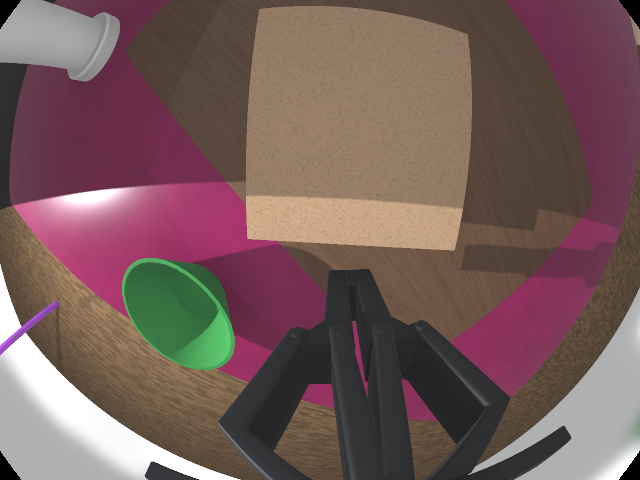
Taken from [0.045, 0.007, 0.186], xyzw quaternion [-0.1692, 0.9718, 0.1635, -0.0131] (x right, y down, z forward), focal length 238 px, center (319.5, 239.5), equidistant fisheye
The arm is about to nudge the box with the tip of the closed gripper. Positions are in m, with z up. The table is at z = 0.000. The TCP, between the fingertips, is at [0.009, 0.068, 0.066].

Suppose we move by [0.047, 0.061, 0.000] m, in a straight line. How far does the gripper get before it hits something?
All the way

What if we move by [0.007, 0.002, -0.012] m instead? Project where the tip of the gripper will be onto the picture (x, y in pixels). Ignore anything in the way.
[336, 277]

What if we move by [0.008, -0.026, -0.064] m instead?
[345, 216]

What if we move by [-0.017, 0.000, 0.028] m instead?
[384, 325]

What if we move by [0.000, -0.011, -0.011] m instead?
[354, 263]

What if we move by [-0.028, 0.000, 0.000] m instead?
[390, 300]

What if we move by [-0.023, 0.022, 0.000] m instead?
[368, 325]

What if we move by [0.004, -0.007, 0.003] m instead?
[347, 278]

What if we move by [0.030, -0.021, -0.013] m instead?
[312, 231]
